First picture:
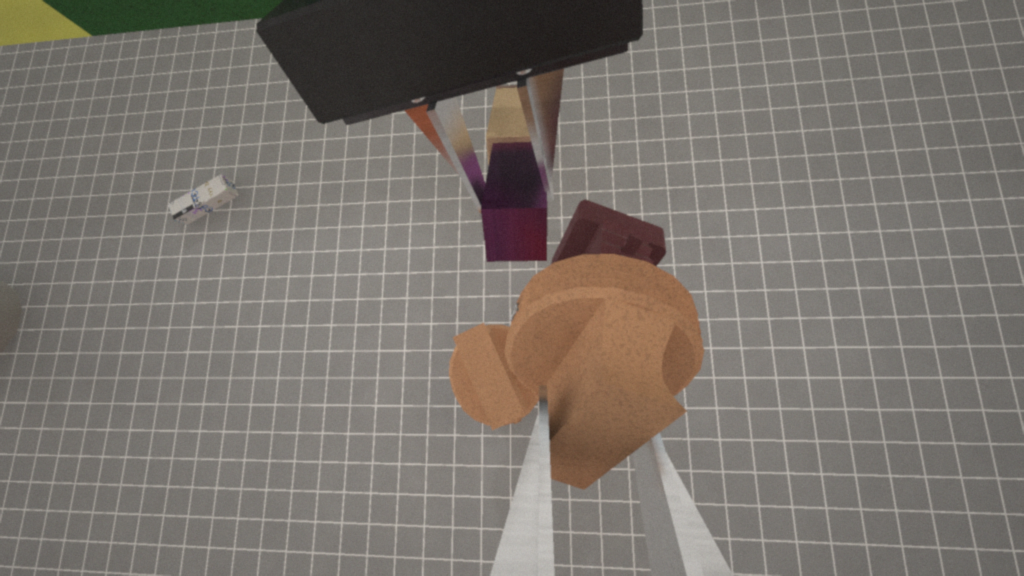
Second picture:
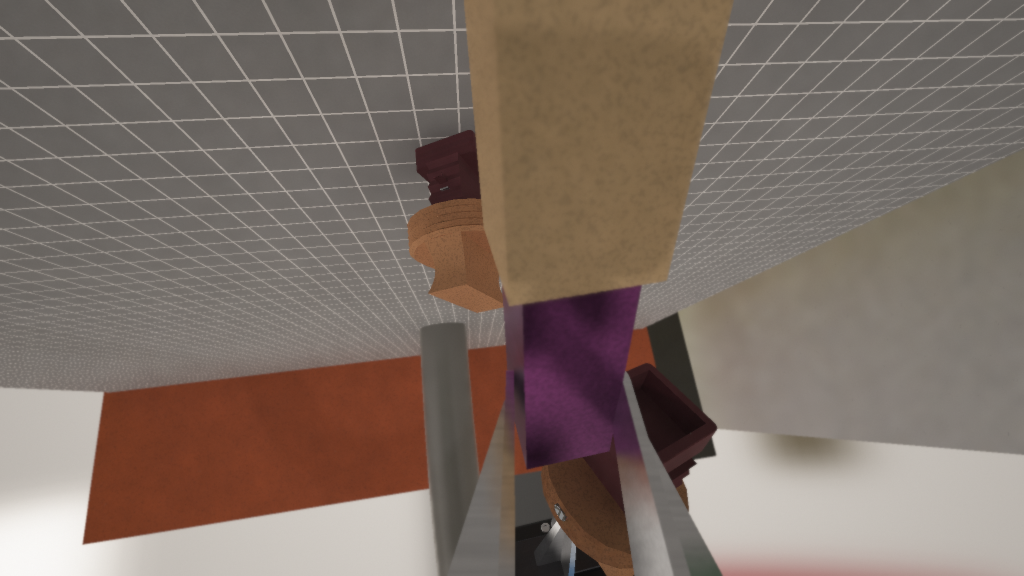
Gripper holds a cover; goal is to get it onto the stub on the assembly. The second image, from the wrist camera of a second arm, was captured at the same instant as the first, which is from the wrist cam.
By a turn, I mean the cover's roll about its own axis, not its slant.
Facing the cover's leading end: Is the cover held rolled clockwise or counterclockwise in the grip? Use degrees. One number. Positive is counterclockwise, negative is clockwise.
18.9
